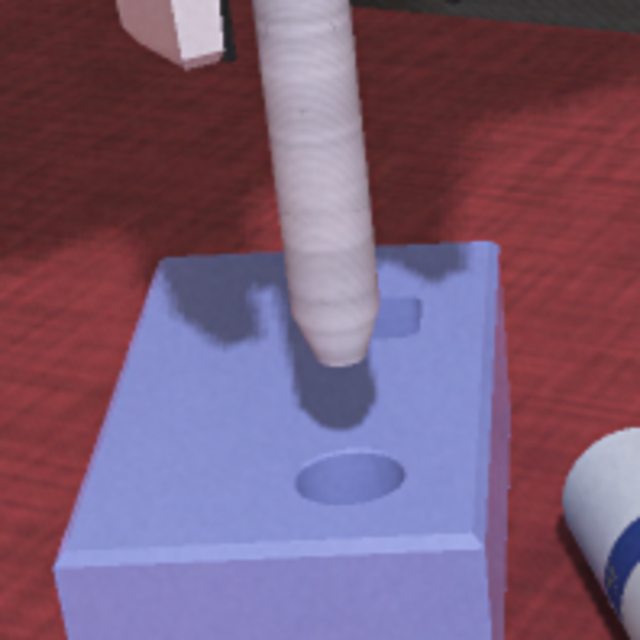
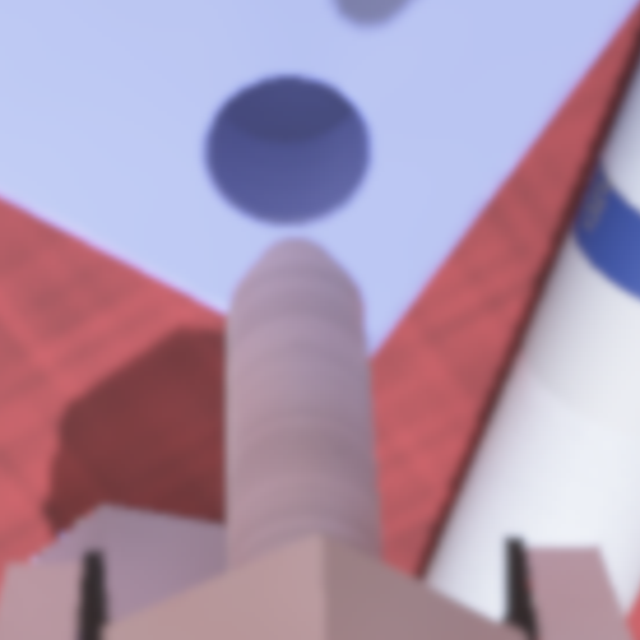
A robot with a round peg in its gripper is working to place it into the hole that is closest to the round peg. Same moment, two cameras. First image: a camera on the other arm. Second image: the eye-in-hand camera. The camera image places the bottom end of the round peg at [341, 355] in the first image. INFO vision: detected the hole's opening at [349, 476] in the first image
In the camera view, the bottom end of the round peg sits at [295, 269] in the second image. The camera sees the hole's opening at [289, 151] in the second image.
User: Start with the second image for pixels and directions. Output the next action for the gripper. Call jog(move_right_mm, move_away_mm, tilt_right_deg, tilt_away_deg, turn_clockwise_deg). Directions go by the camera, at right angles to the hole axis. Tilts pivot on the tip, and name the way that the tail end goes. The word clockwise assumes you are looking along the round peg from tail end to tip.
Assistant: jog(-0.1, -1.0, 0, 0, 0)
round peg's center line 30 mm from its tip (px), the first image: [306, 51]
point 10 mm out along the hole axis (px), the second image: [291, 226]
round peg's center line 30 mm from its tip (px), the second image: [305, 550]
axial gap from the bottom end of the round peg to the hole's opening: 13.8 mm
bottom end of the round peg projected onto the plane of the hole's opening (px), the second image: [291, 163]
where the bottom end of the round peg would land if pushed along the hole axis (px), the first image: [355, 479]
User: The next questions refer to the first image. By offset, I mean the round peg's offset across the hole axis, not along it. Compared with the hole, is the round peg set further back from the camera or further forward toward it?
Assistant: Further forward
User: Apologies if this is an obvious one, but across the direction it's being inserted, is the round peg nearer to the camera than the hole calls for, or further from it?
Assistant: nearer
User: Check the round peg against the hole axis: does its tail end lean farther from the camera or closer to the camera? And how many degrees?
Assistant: 0°
